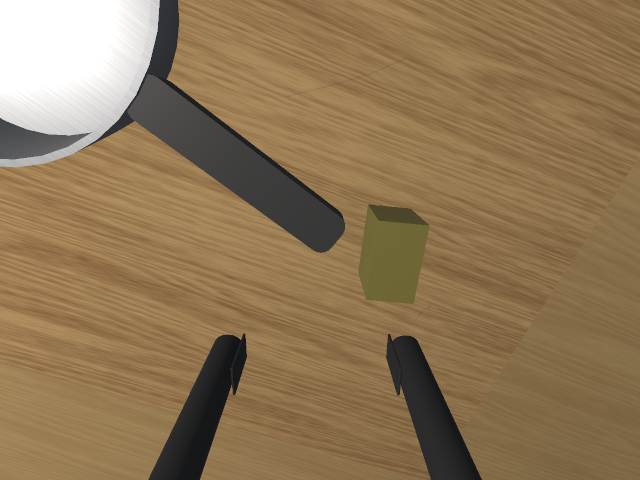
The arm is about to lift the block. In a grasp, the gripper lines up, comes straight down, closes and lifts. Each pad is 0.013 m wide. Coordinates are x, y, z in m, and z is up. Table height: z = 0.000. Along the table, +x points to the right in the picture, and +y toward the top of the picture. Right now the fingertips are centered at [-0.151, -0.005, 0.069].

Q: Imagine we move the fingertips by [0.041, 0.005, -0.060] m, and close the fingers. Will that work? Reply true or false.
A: true

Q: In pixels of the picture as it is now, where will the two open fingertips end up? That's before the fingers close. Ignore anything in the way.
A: [330, 279] and [434, 280]
